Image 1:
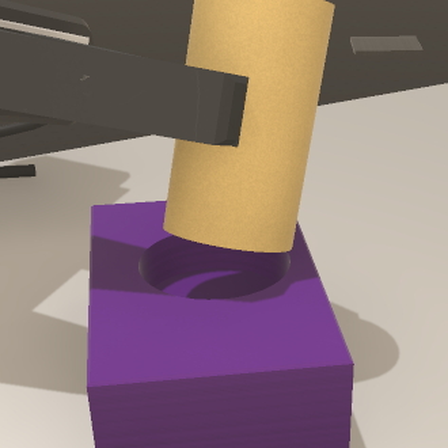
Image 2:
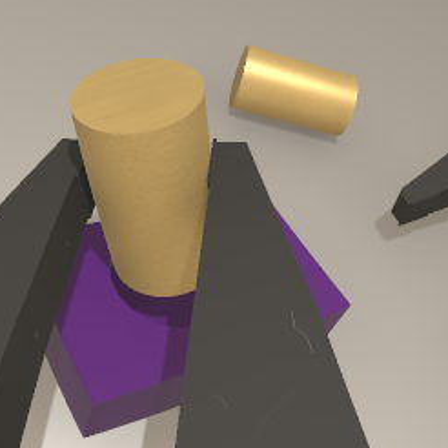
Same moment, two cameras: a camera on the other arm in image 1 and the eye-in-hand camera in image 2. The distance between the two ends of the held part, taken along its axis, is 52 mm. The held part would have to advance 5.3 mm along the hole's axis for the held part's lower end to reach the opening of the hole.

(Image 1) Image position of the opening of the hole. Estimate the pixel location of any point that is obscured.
(214,261)
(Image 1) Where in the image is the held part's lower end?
(227,237)
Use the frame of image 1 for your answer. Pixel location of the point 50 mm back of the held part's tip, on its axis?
(264,5)
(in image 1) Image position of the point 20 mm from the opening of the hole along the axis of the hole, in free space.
(210,179)
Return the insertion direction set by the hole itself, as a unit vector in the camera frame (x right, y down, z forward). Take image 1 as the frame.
[0.01, 0.83, 0.56]
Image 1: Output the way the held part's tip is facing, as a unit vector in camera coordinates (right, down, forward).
[-0.17, 0.95, 0.28]
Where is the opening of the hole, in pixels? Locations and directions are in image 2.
(172,273)
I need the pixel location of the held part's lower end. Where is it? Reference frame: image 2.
(167,253)
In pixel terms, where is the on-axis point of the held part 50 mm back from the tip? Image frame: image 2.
(137,101)
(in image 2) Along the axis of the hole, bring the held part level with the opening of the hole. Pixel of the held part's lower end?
(163,264)
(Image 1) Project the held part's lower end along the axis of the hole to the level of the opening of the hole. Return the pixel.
(228,257)
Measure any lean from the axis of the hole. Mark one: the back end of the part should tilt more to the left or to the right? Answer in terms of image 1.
left
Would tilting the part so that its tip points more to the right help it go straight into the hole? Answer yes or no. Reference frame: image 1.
yes
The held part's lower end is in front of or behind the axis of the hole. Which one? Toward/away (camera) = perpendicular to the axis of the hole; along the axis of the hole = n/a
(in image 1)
behind
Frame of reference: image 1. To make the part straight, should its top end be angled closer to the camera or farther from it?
It should be angled closer to the camera.
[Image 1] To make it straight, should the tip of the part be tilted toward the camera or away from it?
The tip should be tilted 17° away from the camera.
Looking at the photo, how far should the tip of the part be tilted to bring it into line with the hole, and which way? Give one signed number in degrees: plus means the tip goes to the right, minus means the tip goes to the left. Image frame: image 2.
-20°
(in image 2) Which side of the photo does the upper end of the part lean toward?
The left.
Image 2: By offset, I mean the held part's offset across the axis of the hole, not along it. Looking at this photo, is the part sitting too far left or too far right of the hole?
It's sitting too far left.
